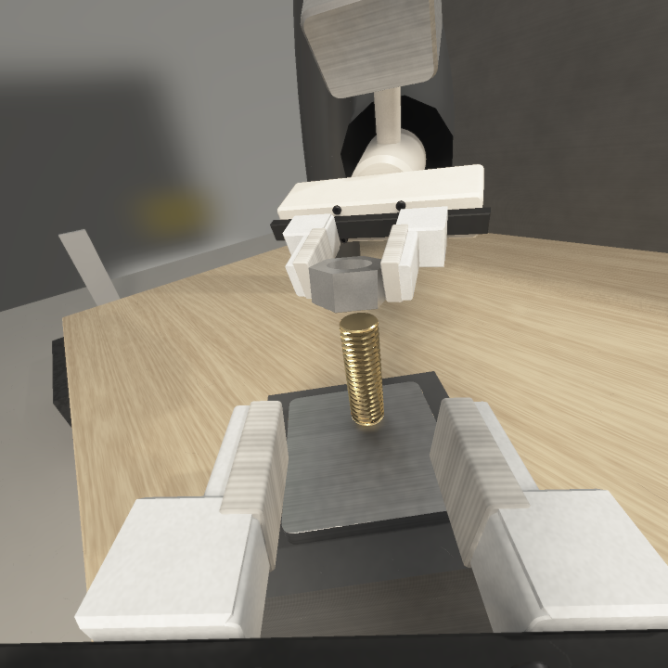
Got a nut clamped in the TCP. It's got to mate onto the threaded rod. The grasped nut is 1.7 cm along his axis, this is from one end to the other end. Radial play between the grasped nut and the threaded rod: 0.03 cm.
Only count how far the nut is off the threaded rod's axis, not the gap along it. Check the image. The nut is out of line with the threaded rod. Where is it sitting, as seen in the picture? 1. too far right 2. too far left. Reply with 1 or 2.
2
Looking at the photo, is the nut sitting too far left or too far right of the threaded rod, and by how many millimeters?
Too far left, 2 mm
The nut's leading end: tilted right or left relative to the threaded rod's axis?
left
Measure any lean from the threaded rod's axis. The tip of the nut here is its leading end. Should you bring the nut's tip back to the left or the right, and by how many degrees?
The right, 3°
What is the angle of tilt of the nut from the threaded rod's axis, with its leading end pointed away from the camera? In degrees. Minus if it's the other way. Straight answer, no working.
-7
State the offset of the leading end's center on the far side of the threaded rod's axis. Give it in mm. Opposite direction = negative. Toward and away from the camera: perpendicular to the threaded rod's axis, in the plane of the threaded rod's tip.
-1
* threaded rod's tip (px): (358, 321)
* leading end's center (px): (351, 299)
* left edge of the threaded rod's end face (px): (340, 323)
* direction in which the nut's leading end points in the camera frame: [0.07, 0.91, 0.41]
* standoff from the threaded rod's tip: 12 mm
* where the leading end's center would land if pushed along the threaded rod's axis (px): (353, 322)
